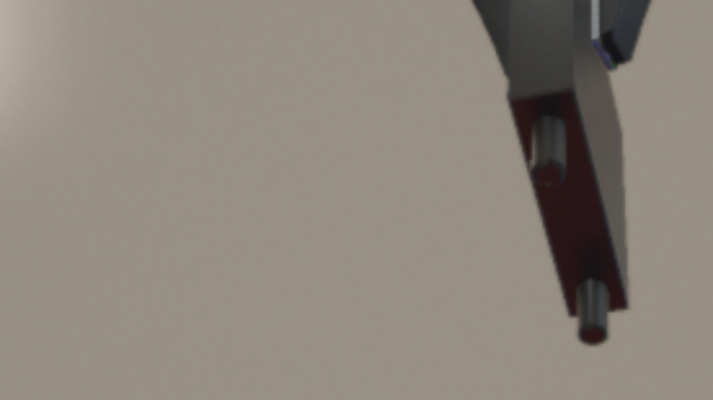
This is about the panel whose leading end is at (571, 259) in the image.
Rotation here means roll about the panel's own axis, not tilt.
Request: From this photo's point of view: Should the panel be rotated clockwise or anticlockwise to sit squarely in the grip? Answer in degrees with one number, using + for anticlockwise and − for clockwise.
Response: 14.2
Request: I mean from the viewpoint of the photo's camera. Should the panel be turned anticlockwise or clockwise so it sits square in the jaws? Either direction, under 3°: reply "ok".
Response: Anticlockwise
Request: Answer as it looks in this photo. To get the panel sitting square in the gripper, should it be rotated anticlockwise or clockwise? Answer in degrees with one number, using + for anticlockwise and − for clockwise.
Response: 14.2
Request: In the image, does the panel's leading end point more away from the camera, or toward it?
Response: Toward
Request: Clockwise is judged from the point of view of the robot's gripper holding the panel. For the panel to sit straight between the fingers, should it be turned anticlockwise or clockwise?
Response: Clockwise
